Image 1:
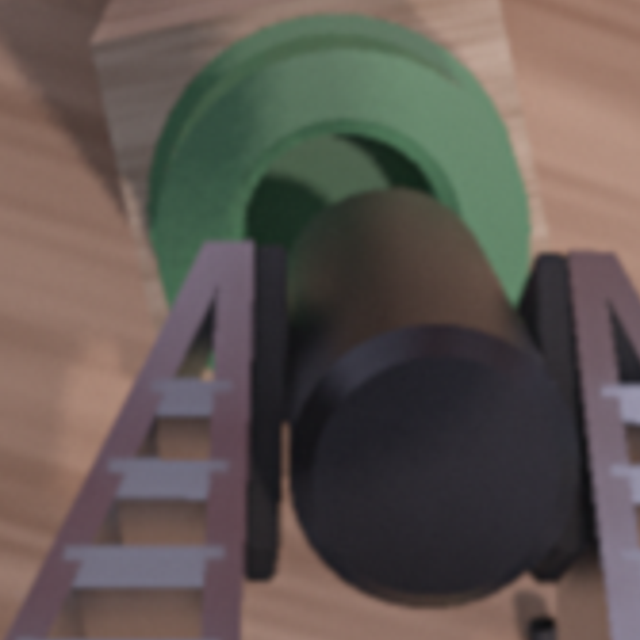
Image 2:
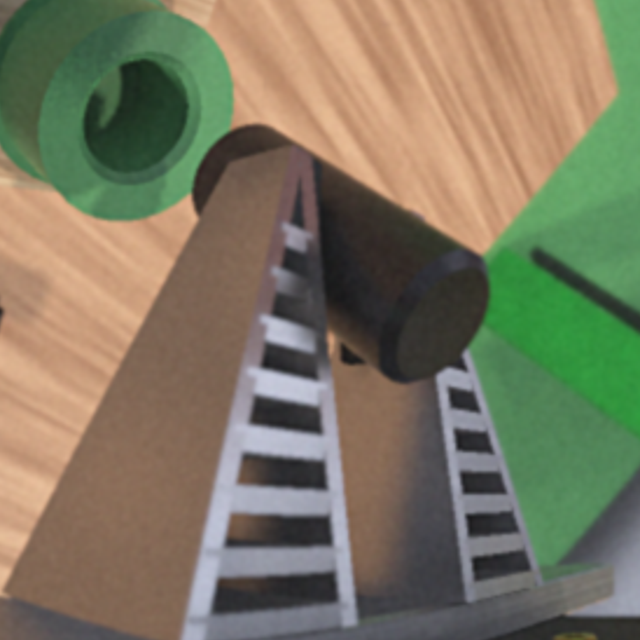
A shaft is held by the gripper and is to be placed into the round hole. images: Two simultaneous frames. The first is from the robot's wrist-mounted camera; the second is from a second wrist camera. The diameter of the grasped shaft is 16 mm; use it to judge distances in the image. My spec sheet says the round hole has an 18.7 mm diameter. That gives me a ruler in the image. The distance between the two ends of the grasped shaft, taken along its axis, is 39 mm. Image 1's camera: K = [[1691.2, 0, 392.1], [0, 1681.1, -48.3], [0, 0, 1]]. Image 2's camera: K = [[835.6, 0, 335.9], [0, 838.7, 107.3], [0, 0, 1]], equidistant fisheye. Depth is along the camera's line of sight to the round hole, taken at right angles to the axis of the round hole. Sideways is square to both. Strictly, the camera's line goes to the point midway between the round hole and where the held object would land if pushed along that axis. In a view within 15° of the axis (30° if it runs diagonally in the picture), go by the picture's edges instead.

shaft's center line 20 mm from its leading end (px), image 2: [331, 243]
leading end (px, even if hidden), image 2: [238, 176]
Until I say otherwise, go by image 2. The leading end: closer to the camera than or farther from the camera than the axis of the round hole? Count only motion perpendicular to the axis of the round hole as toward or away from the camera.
farther
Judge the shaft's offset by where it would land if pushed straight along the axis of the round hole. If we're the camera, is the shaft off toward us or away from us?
away from us
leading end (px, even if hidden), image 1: [385, 287]
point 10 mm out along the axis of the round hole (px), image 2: [173, 142]
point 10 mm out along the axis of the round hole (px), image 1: [351, 260]
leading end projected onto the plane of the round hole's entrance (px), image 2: [153, 118]
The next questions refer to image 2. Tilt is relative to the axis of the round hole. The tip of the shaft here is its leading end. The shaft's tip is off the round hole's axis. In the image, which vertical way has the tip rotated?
Up
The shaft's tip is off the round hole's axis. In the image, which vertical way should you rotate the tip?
Down
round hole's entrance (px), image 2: [141, 120]
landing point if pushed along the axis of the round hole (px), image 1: [364, 226]
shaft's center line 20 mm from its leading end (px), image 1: [406, 367]
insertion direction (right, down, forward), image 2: [-0.64, -0.30, 0.71]
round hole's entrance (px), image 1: [345, 236]
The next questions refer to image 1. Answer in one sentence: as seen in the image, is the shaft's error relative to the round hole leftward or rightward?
Its error is rightward.
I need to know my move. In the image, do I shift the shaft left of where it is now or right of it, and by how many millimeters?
Left of it, 1.8 mm
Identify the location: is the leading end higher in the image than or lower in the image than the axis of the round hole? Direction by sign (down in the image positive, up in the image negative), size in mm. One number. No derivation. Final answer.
-0.9
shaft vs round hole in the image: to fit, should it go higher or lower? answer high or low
low
